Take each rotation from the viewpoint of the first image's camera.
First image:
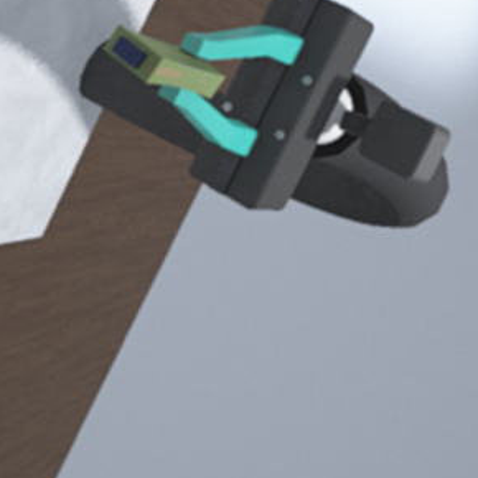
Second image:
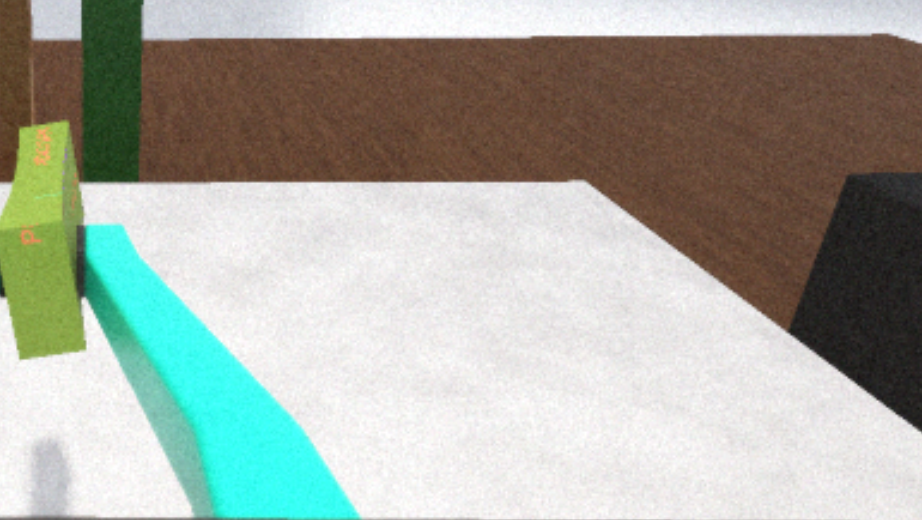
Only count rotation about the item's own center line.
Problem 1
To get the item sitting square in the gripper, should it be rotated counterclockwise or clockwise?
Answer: Counterclockwise
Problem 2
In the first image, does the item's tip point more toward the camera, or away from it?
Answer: Toward
